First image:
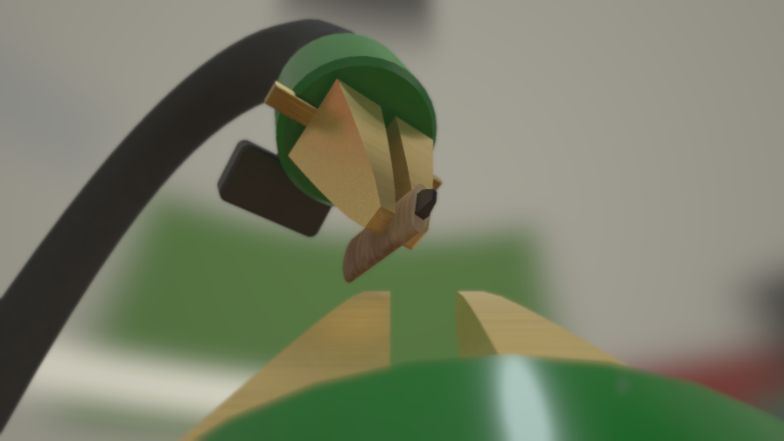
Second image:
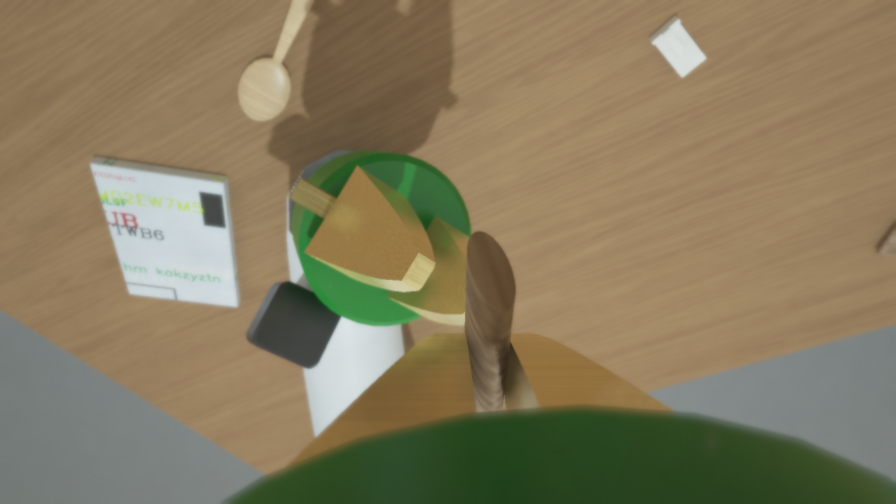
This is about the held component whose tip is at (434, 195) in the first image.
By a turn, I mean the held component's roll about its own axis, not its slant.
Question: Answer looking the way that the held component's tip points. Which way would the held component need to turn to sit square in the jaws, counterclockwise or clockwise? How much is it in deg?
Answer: Clockwise, 9.0 deg

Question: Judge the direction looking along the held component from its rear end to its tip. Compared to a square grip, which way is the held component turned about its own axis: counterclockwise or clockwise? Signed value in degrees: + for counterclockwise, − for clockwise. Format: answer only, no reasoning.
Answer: +9.0

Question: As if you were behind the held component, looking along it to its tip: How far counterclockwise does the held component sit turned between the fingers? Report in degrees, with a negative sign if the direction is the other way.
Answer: +9.0

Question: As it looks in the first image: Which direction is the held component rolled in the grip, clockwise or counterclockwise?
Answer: Clockwise
